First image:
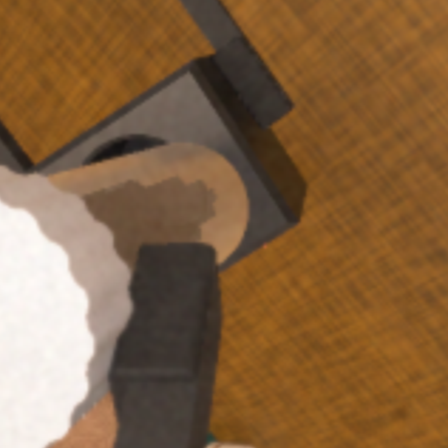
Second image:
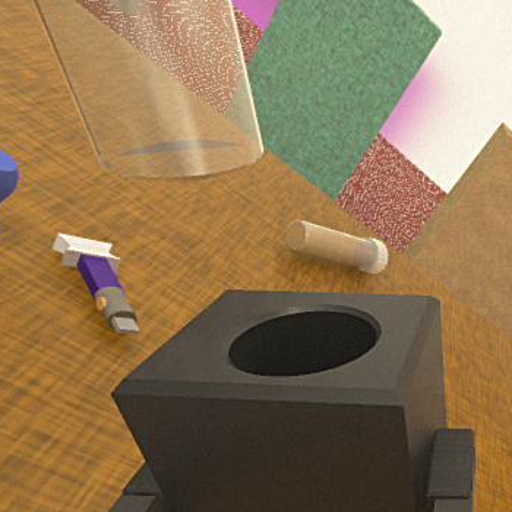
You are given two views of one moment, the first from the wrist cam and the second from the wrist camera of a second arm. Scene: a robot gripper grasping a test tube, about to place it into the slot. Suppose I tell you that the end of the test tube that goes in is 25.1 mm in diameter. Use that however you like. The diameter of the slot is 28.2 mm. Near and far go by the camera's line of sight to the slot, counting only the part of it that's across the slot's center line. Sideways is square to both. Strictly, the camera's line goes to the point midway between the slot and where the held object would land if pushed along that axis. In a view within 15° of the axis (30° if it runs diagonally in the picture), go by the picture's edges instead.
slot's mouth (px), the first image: (139, 202)
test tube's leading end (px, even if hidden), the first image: (185, 207)
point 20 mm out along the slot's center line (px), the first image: (120, 219)
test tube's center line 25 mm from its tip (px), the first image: (149, 226)
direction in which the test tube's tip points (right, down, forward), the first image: [0.12, -0.18, 0.98]
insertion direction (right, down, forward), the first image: [0.02, -0.22, 0.97]
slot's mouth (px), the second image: (303, 336)
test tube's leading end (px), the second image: (186, 158)
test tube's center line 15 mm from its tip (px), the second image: (152, 49)
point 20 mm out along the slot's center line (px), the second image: (278, 231)
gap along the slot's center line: 30.3 mm
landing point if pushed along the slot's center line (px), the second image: (238, 323)
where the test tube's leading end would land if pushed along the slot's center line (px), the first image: (206, 182)

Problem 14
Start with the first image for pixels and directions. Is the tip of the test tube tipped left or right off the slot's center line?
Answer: right

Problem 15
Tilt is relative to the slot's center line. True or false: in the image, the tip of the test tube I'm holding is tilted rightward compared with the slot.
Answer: True

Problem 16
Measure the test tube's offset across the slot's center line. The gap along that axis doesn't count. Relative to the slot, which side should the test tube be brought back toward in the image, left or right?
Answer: Left

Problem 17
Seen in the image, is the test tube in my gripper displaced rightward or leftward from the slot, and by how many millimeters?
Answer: Rightward, 15.2 mm

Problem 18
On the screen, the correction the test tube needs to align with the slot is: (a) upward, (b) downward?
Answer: (b) downward

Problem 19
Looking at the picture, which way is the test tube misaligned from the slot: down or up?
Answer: Up

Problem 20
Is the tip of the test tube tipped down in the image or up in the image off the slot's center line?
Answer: down

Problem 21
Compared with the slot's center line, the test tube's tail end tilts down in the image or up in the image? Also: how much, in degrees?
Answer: 3° up
